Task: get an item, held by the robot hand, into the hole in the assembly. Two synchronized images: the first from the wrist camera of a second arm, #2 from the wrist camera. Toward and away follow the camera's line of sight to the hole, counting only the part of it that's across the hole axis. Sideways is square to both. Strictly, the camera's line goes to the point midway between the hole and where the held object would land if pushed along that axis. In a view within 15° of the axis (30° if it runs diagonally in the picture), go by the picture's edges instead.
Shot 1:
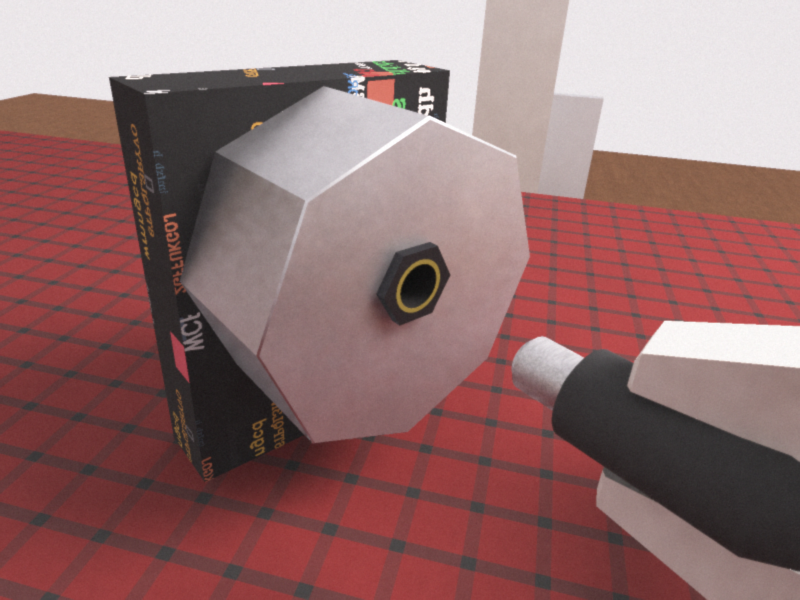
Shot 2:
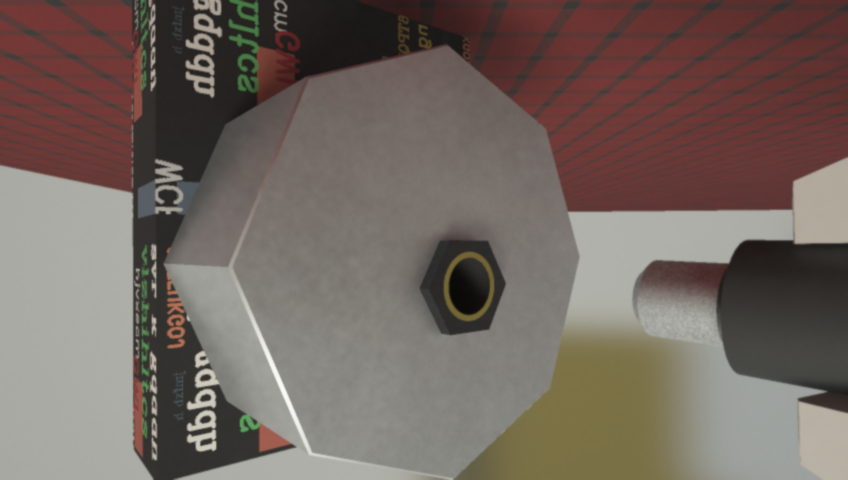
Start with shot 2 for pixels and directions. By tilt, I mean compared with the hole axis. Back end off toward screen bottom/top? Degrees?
Toward screen bottom, 2°
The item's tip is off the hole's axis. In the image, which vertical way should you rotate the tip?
Down
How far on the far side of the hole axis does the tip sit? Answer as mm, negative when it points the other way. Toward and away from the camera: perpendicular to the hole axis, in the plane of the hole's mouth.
+3
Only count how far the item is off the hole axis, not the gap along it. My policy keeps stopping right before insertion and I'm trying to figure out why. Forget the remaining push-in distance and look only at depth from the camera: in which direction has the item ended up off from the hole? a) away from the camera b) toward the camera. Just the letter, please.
a
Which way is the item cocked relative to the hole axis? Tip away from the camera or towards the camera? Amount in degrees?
towards, 2 degrees
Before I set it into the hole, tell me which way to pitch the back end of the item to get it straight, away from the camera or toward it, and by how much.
Toward the camera by 2°
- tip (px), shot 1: [525, 359]
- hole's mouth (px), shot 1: [418, 286]
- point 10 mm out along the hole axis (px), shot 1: [447, 302]
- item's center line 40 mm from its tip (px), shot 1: [728, 478]
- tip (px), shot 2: [645, 296]
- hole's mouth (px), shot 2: [469, 286]
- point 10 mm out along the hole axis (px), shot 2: [506, 288]
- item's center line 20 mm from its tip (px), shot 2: [800, 312]
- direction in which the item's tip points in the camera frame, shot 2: [-0.66, -0.02, 0.76]
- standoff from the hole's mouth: 36 mm
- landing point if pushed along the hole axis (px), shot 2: [480, 285]
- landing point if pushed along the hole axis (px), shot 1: [408, 289]
